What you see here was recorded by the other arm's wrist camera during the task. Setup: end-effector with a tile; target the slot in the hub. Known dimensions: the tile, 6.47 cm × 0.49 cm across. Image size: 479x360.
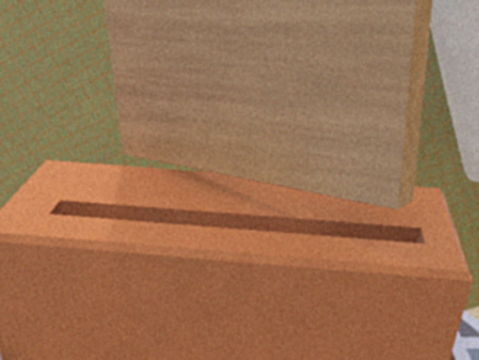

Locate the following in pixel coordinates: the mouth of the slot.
x=234, y=220
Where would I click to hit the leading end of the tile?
x=247, y=174
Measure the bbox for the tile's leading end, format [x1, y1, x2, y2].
[123, 149, 412, 210]
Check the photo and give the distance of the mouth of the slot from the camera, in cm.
12.0 cm
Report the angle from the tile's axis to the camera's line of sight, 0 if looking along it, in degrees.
73.7°
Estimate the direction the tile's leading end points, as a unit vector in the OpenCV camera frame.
[0.05, 0.86, 0.51]
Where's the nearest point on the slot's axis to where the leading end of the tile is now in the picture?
x=235, y=198
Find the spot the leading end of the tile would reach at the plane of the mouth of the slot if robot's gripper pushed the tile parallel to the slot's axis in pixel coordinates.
x=246, y=196
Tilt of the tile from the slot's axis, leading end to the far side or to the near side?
Near side
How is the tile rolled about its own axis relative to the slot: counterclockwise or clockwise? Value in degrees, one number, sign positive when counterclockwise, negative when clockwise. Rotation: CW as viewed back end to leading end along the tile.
-34.0
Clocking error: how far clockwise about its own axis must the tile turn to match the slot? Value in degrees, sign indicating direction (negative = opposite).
-34.0
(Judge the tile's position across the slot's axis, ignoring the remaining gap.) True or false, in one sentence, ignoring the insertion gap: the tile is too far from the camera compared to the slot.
True, it is too far from the camera.
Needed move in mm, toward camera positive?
11 mm
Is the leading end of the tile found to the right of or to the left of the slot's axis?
Right
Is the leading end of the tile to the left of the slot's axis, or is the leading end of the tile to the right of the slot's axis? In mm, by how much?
Right, 2 mm
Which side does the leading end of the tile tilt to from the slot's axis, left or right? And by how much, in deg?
Right, 4.4°
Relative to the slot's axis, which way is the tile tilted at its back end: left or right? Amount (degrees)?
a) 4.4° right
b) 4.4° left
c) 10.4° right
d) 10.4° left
b
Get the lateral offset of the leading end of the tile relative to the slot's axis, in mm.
11 mm
